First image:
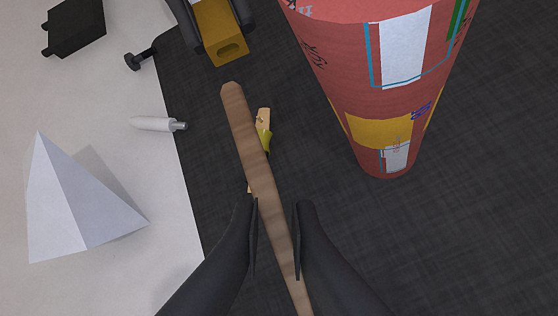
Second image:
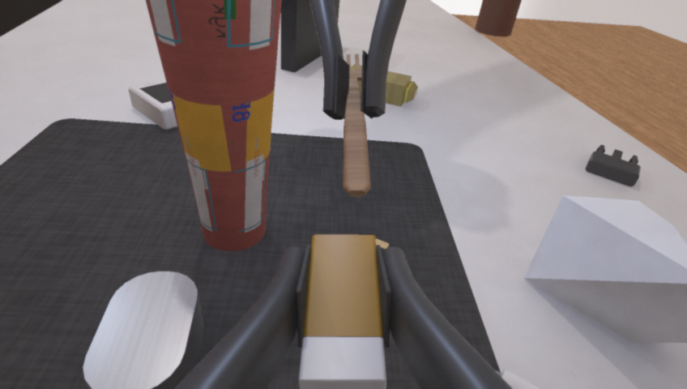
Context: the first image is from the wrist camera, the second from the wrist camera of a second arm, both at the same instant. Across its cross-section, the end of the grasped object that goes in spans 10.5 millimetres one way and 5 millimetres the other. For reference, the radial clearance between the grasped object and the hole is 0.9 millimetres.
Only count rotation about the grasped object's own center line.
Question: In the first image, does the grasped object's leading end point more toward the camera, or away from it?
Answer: Away
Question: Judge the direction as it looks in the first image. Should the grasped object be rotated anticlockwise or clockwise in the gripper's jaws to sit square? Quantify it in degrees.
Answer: Clockwise, 13°
